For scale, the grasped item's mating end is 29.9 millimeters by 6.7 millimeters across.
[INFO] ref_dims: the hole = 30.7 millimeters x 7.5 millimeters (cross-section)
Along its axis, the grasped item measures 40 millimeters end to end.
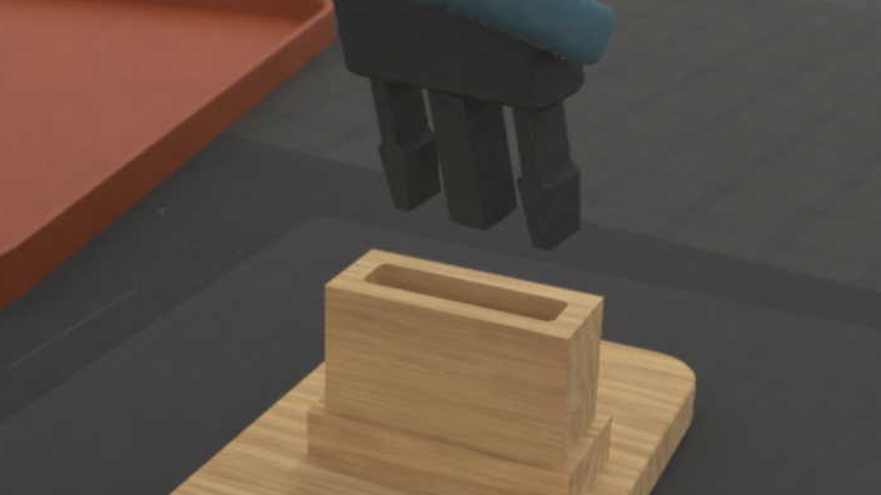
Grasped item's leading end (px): (484, 217)
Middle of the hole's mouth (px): (464, 291)
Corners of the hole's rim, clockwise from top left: (359, 280), (382, 262), (570, 302), (552, 322)
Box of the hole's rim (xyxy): [359, 262, 570, 322]
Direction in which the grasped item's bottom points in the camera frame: [0.13, 0.89, 0.43]
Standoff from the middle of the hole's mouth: 20 mm
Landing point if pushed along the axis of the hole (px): (479, 354)
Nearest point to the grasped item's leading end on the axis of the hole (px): (468, 164)
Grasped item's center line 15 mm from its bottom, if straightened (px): (488, 107)
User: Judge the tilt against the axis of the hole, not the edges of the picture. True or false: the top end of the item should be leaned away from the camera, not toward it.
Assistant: True
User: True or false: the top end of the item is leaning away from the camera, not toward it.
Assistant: False
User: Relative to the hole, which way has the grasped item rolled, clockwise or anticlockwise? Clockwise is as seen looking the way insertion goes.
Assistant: Clockwise
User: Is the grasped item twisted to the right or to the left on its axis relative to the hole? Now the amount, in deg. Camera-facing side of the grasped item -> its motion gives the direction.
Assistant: 17° left
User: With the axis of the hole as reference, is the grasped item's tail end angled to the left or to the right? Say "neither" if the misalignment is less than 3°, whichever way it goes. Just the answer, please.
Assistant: Left
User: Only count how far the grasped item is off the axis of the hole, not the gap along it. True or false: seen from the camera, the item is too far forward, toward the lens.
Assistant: True
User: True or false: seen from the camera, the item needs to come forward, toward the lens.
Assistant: False
